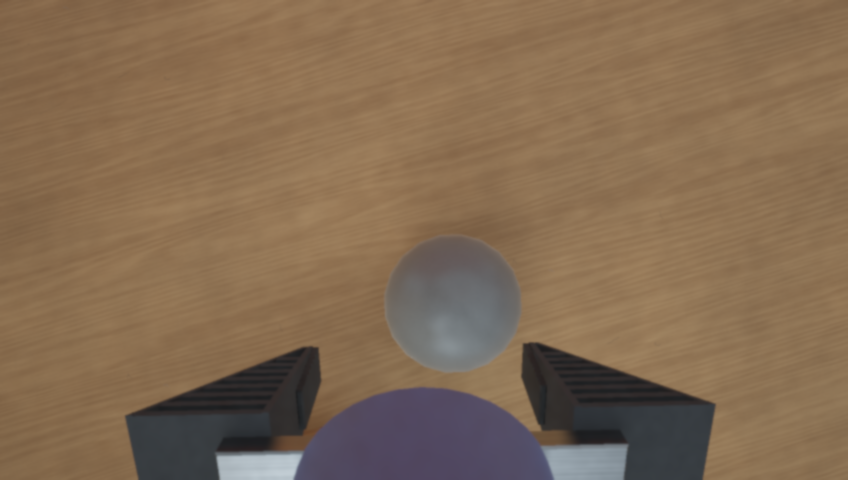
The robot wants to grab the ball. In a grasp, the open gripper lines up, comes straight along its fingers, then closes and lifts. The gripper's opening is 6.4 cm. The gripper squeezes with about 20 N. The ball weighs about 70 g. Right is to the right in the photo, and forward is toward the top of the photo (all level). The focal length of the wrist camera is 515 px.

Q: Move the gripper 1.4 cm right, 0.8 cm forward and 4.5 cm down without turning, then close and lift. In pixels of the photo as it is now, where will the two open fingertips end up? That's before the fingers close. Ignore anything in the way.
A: (376, 322) and (533, 319)

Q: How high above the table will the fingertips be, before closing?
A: 5.1 cm

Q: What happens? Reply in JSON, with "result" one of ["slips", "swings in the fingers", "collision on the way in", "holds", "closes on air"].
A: {"result": "slips"}

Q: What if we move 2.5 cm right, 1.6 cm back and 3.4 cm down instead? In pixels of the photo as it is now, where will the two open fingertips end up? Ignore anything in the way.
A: (401, 389) and (568, 386)

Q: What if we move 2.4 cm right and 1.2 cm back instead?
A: (395, 401) and (596, 397)

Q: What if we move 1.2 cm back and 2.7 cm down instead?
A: (334, 383) and (507, 379)

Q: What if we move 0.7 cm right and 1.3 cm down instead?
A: (347, 356) and (533, 353)

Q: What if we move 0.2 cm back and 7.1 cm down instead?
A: (350, 339) and (490, 336)

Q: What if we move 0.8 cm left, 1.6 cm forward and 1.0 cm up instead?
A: (288, 315) and (502, 312)

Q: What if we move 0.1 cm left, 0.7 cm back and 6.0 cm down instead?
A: (344, 353) and (492, 350)
